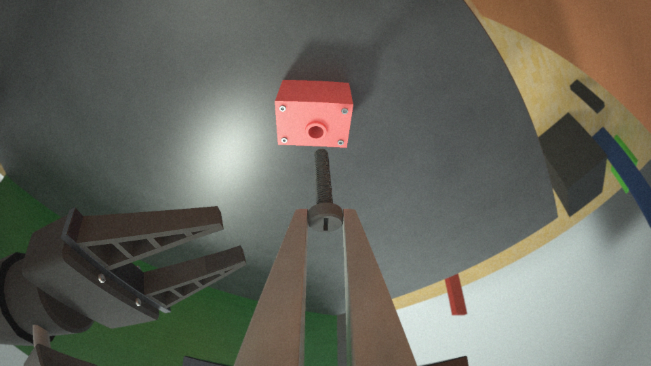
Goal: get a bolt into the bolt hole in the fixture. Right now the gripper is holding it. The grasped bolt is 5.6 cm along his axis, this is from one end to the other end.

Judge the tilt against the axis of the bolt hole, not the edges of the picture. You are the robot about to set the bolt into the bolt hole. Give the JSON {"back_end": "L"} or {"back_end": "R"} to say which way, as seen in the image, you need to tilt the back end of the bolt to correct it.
{"back_end": "L"}
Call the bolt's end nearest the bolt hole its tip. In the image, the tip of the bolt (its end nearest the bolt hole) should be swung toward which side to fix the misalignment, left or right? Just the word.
right
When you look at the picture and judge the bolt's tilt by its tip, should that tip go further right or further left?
The tip should go further right.
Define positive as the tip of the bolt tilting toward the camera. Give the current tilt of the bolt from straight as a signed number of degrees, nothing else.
2
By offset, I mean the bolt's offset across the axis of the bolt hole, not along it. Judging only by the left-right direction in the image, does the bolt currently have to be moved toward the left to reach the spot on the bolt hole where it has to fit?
Yes
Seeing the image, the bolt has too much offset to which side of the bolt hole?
The right
